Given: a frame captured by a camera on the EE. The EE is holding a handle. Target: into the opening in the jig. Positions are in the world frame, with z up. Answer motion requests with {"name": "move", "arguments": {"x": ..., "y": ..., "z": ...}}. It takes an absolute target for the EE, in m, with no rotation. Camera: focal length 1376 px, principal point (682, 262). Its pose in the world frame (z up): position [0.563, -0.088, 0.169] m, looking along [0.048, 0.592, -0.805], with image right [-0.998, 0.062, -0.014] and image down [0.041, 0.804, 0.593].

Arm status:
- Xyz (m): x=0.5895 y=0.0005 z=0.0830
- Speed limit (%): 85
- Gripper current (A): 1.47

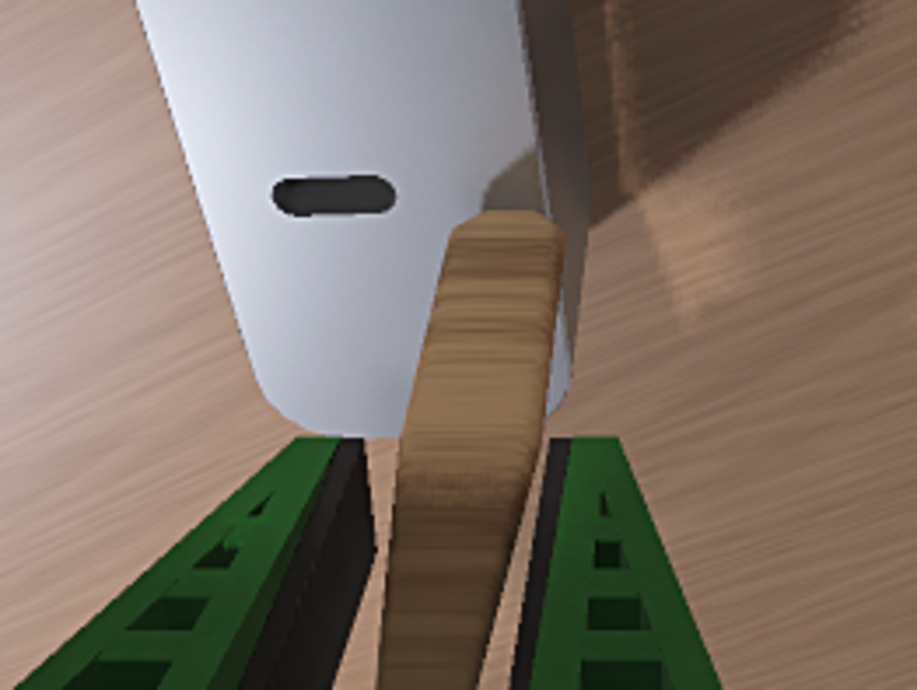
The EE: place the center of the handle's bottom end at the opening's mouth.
{"name": "move", "arguments": {"x": 0.6093, "y": -0.0037, "z": 0.0828}}
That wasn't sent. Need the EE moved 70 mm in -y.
{"name": "move", "arguments": {"x": 0.5895, "y": -0.0695, "z": 0.0830}}
